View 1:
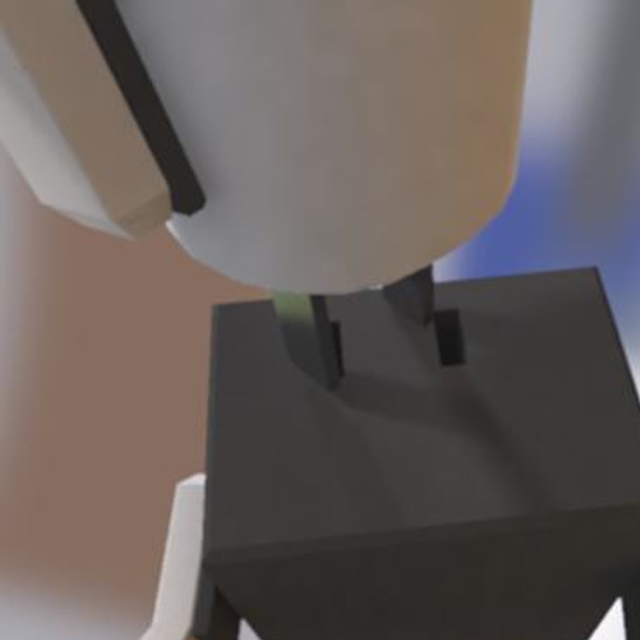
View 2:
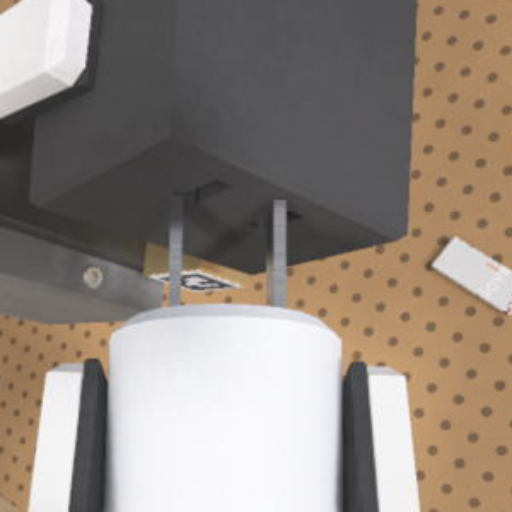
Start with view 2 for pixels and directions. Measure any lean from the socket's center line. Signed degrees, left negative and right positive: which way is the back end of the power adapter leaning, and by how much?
+3°

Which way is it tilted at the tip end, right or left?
left

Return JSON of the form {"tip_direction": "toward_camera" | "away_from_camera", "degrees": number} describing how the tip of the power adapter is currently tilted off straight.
{"tip_direction": "away_from_camera", "degrees": 3}

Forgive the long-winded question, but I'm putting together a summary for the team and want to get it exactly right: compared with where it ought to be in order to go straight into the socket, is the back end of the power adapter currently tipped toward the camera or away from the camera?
Toward

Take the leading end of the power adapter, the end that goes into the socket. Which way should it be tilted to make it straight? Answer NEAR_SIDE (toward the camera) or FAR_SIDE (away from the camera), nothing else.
NEAR_SIDE

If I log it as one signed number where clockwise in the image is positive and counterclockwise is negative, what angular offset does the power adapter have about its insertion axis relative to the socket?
-38°

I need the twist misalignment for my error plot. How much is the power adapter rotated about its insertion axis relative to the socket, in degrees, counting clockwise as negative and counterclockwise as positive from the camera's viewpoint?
38°

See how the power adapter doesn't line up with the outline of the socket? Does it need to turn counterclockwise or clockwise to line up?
clockwise

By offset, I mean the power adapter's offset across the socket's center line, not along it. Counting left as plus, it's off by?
2.0 mm

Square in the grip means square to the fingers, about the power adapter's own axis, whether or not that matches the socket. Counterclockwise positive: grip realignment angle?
+5°

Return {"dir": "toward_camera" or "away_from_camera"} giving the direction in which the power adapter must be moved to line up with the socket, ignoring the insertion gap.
{"dir": "away_from_camera"}
